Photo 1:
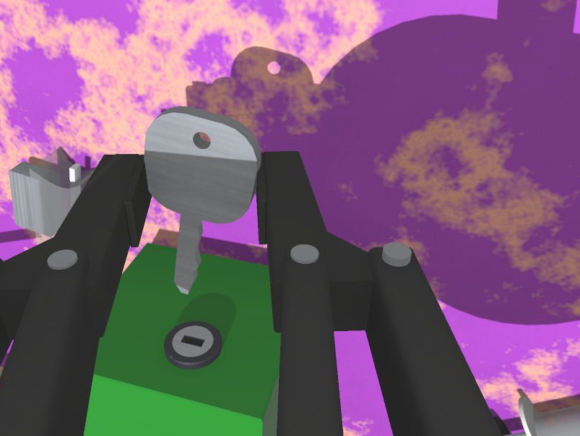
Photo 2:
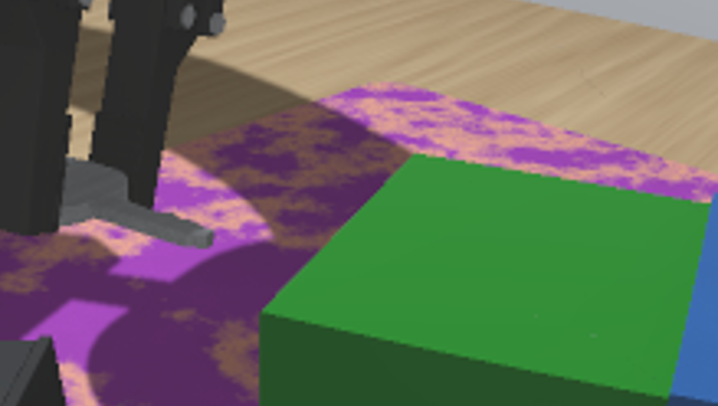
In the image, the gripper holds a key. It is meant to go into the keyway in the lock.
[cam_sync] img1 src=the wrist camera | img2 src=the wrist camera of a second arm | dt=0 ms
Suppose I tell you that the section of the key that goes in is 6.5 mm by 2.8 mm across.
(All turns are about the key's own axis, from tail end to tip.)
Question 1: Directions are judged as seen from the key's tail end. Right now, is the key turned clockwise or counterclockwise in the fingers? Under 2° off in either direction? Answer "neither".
Clockwise
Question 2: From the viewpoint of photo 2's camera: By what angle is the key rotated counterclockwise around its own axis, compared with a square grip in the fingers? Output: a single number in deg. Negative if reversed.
16
